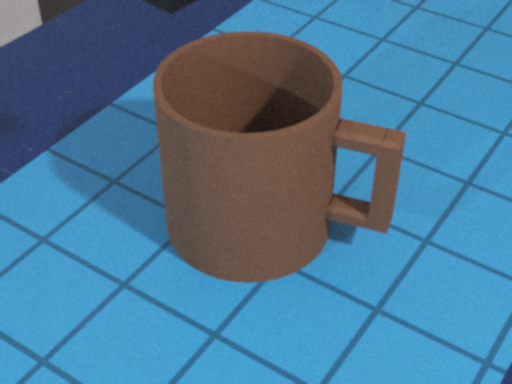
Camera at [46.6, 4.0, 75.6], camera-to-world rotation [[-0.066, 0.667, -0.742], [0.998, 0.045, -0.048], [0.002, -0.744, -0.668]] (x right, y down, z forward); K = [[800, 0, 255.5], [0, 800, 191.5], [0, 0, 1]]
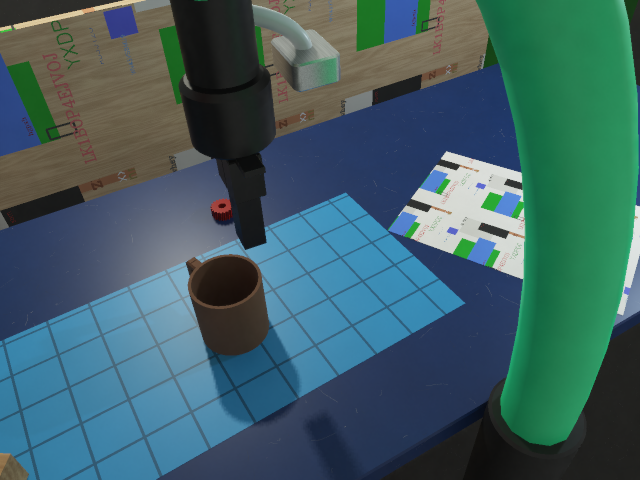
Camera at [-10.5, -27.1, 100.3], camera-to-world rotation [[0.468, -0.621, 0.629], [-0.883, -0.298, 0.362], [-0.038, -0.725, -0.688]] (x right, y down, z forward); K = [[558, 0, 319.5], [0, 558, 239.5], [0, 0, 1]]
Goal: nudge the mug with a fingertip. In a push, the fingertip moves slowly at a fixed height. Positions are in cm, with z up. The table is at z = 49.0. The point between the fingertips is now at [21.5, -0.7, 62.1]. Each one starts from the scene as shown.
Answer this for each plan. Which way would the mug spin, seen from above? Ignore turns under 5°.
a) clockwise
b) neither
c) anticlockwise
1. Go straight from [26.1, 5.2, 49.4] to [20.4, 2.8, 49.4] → b
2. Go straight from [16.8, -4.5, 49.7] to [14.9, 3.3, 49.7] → a
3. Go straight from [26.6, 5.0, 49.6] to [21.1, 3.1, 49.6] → b
